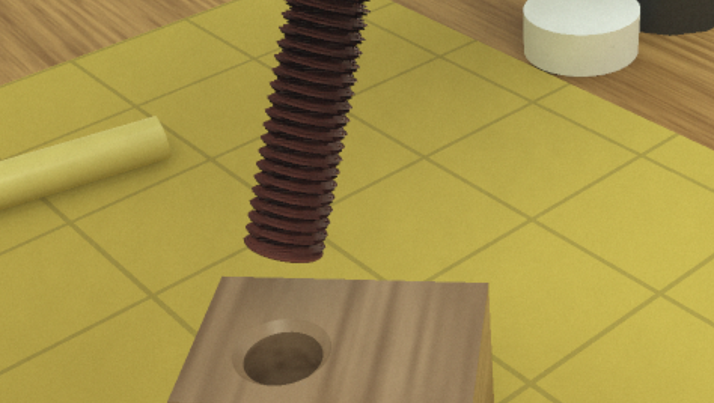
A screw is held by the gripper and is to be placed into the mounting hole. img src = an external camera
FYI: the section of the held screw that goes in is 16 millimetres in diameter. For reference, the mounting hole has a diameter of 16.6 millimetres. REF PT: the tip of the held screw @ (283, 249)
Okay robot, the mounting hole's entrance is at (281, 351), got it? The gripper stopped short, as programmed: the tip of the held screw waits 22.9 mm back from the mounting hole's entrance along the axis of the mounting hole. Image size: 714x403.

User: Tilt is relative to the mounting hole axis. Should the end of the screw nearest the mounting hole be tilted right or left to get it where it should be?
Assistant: right
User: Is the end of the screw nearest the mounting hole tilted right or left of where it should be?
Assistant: left
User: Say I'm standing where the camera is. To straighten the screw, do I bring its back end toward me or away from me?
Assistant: Toward
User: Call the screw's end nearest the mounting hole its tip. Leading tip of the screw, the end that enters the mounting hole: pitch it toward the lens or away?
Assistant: Away
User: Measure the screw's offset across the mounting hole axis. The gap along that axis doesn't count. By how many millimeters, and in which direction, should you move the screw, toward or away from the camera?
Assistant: 3.3 mm toward the camera
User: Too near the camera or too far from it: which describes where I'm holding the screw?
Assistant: Too far from it.
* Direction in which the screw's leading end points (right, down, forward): [-0.24, 0.91, 0.33]
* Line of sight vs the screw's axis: 72 degrees
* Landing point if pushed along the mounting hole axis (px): (301, 336)
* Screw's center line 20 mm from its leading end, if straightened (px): (266, 163)
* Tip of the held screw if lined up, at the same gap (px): (262, 264)
